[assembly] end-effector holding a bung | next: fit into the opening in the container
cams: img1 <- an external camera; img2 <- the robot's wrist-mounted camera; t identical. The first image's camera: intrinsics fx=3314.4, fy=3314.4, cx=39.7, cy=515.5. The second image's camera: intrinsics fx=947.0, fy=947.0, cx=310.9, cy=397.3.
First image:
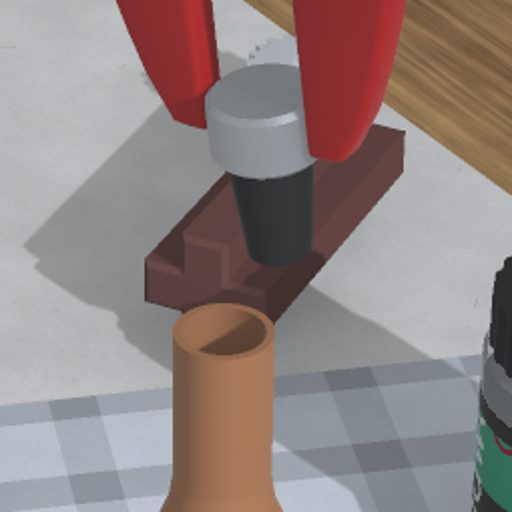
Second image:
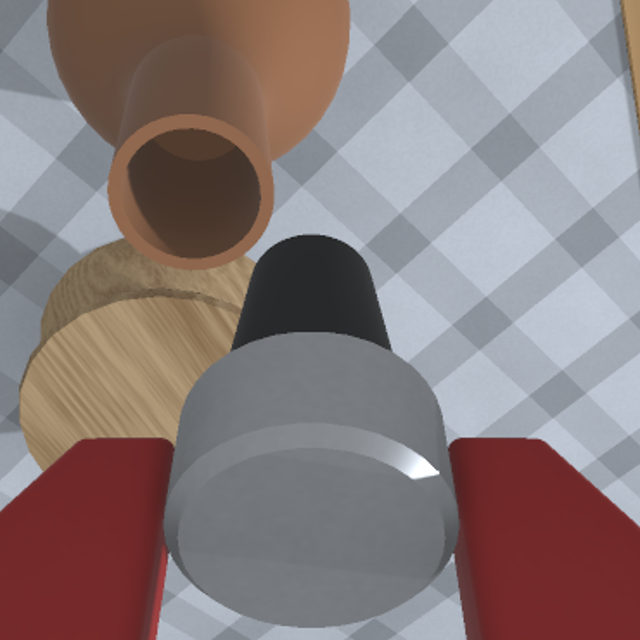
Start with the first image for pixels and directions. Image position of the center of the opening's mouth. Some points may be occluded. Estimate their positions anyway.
(223, 331)
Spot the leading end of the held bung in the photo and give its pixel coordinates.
(280, 247)
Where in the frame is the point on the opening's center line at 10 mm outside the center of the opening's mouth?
(224, 280)
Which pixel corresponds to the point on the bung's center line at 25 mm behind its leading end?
(265, 115)
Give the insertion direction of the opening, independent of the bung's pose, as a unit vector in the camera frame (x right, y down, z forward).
[0.02, 0.80, 0.60]
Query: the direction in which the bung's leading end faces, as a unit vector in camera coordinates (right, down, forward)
[0.13, 0.78, 0.61]
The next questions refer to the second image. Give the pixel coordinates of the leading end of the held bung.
(311, 288)
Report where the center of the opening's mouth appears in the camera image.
(191, 196)
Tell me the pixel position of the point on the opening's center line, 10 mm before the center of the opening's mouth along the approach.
(189, 238)
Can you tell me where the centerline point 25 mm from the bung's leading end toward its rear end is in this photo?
(311, 495)
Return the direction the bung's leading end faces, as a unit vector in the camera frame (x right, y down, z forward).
[0.00, -0.64, 0.77]
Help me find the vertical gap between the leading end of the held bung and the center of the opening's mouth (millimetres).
20.3 mm
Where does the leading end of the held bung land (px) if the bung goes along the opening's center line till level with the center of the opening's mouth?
(295, 194)
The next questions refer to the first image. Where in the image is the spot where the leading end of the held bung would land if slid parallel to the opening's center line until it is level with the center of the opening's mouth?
(277, 352)
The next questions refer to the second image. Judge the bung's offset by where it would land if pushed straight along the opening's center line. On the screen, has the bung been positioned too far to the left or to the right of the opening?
It has been positioned too far to the right.
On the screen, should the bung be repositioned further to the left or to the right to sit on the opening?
It should be repositioned further to the left.
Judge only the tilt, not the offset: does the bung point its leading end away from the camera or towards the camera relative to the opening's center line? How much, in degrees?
towards, 4°
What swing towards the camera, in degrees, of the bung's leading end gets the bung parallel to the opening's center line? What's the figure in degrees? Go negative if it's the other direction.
-4
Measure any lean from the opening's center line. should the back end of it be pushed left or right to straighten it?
right
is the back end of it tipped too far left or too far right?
left
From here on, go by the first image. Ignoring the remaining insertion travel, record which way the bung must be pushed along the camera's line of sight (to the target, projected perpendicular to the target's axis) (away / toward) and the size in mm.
Away, 5.9 mm
